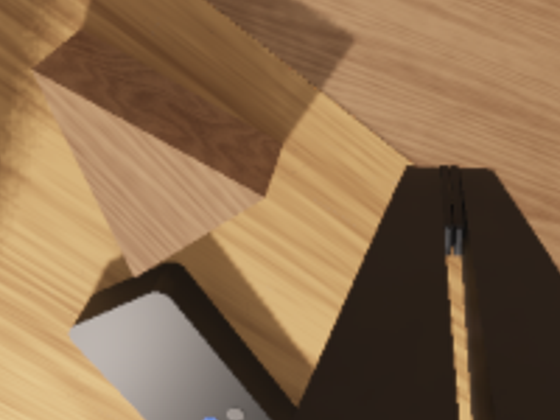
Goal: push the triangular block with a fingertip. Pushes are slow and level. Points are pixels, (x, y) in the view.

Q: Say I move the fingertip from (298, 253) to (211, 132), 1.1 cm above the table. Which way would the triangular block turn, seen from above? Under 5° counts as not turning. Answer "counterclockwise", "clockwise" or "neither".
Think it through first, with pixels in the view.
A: In the view, it goes mostly up.
The center of mass is at (163, 158). Projected to the push's height, it's at (169, 149).
The push's line passes right of the center of mass.
Pushing up, right of the center of mass, turns it counterclockwise.
Answer: counterclockwise
